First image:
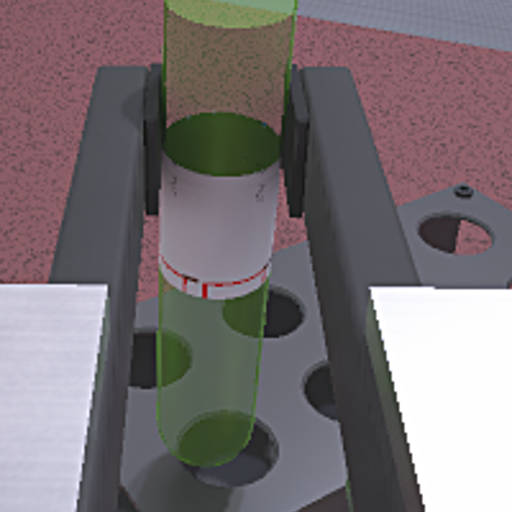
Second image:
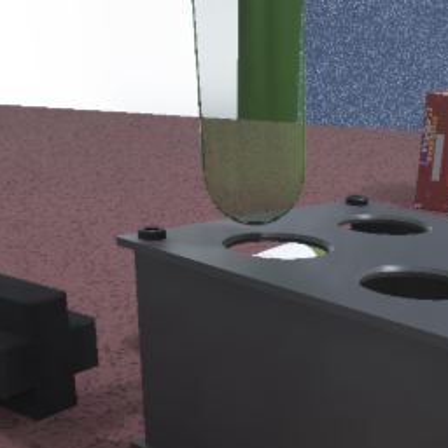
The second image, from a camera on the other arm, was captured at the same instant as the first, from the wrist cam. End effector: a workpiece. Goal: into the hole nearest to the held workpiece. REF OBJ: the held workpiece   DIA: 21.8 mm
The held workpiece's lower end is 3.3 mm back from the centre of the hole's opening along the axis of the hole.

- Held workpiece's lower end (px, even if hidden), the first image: (203, 448)
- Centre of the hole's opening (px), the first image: (227, 447)
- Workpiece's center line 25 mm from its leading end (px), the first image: (208, 371)
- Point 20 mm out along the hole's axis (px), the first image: (230, 383)
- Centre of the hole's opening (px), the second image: (277, 244)
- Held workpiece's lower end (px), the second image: (255, 223)
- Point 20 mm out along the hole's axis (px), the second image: (281, 144)
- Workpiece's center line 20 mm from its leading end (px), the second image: (252, 124)
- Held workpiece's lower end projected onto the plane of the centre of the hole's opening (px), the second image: (255, 238)
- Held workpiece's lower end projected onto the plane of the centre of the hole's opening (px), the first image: (203, 458)
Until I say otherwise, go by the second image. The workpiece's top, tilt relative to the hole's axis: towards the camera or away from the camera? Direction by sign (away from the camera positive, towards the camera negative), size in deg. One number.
-2
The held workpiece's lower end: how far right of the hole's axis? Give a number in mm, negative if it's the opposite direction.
-4.9
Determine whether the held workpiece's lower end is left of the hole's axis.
Yes
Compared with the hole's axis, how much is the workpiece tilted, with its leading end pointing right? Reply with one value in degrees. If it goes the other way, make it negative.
3
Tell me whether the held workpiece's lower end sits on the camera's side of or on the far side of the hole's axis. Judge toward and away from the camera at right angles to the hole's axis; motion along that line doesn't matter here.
Far side
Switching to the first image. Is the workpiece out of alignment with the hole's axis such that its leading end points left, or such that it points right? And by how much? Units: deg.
1° left
